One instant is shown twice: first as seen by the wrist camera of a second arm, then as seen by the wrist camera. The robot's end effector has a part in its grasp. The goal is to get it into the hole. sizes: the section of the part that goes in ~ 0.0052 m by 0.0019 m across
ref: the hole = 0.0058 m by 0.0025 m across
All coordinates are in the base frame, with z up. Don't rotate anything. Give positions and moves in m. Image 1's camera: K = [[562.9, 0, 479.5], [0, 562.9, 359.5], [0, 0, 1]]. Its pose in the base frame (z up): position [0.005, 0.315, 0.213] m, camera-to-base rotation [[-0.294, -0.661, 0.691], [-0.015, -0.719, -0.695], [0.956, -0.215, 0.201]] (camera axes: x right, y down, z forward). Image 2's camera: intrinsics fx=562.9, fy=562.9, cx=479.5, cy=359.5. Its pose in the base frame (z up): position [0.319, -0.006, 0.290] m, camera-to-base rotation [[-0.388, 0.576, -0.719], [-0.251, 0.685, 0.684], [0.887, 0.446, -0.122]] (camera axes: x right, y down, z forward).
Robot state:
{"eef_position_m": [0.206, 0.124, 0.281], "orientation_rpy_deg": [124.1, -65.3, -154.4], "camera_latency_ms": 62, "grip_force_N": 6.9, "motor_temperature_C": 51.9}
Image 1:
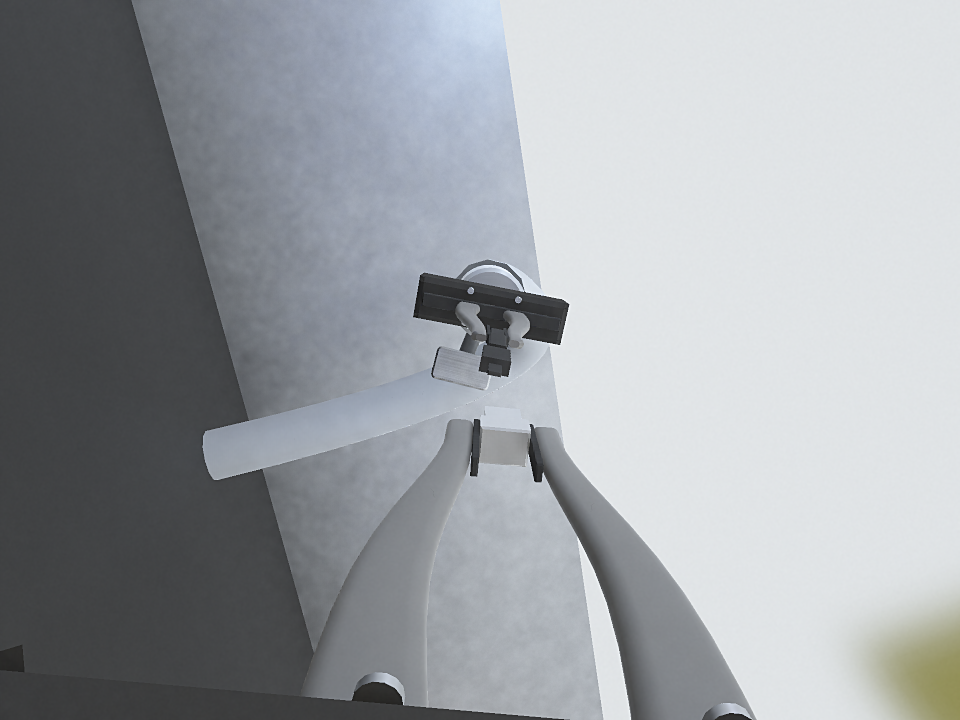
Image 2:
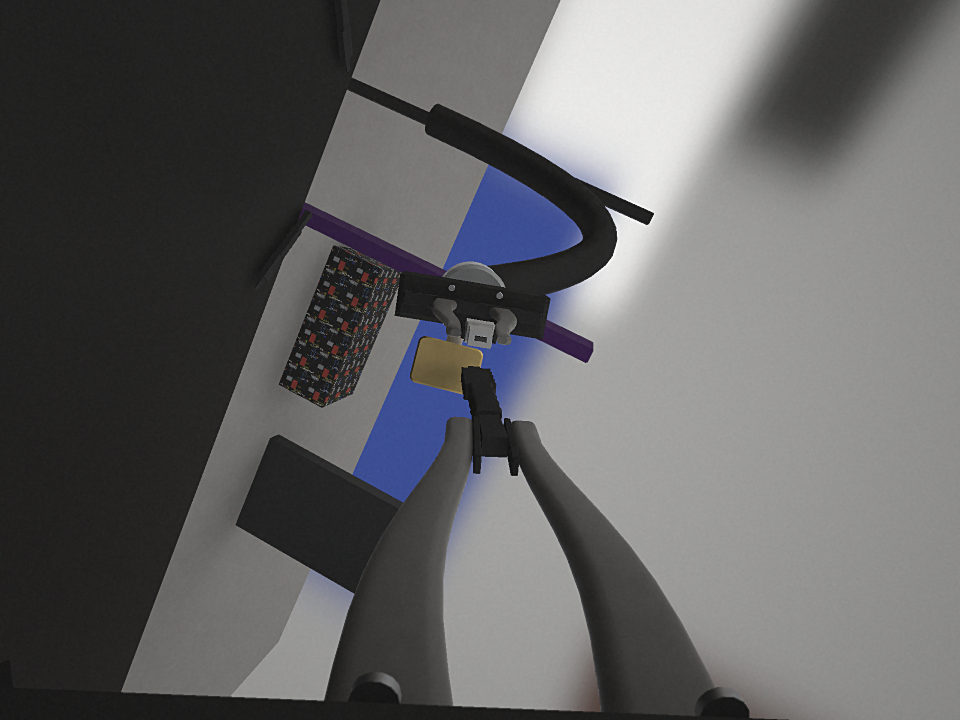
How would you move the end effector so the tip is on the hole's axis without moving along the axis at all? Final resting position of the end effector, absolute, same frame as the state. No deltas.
[0.201, 0.117, 0.281]
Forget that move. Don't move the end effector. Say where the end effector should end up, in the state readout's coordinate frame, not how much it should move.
[0.206, 0.124, 0.281]
